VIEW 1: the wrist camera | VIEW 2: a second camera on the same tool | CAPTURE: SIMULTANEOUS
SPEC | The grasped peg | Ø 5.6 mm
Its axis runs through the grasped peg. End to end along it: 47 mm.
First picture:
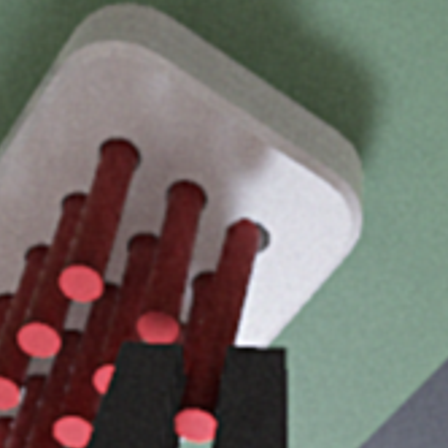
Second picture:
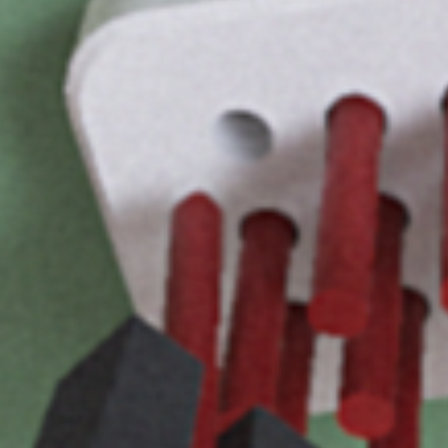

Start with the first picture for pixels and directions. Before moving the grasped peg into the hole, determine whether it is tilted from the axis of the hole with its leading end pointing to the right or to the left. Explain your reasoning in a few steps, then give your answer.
Leading end at (246,223)
30 mm back along its center line: (216,344)
If it were straight, that would be at (228,338)
The difference has a component of 11.2 px to the left
At about 7.09 px/mm, that's 11.2 / 7.09 = 1.6 mm
Its back end leans asin(1.6 / 30) = 3° that way, so its leading end points to the right
Final answer: right
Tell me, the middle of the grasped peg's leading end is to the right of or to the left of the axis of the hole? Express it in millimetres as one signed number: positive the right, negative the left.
-1.0
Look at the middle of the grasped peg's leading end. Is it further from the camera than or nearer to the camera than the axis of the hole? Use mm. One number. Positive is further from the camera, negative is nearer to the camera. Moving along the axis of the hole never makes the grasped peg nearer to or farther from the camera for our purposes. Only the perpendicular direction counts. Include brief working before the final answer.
The first picture: leading end at (246,223), hole at (250,237)
The second picture: leading end at (198,200), hole at (241,137)
Let g be the gap along the axis, d the offset away from the first picture's camera, and s the offset to the right in the first picture
s ≈ -1.0 mm
In the first picture it looks -2.1 mm out along the axis: 0.55 g + 0.83 d = -2.1
In the second picture it looks 7.3 mm out along the axis: 0.52 g - 0.63 d - 0.57 s = 7.3
Solving: g = 5.5 mm, d = -6.2 mm
Final answer: -6.2
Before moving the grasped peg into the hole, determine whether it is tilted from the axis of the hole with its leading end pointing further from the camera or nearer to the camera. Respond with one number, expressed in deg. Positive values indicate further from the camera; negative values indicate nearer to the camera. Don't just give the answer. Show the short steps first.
Leading end at (246,223)
30 mm back along its center line: (216,344)
If it were straight, that would be at (228,338)
The difference has a component of 8.5 px further from the camera
At about 5.59 px/mm, that's 8.5 / 5.59 = 1.5 mm
Its back end leans asin(1.5 / 30) = 3° that way, so its leading end points nearer to the camera
Final answer: -3
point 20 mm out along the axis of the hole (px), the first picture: (239,309)
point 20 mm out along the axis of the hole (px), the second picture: (223,243)
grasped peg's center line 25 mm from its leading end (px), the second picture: (190,344)
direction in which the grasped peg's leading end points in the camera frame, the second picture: [-0.07, -0.67, 0.74]
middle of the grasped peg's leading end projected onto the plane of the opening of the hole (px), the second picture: (203,172)
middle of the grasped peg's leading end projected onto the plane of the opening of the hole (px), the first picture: (249,205)
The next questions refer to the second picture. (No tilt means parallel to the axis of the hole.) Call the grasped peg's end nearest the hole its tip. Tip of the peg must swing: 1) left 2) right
2
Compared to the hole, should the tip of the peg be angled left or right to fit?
Right.
